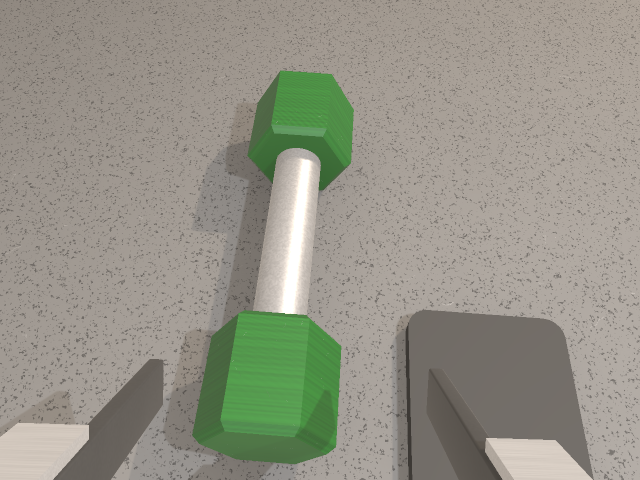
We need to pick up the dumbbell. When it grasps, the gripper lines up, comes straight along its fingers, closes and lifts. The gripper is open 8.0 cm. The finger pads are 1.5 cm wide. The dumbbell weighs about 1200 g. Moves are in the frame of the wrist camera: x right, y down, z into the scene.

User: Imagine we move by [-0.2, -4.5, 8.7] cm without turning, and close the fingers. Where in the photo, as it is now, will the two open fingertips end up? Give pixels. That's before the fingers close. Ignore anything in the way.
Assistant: [211, 235] and [385, 241]

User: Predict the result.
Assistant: It slips out of the fingers as they lift.
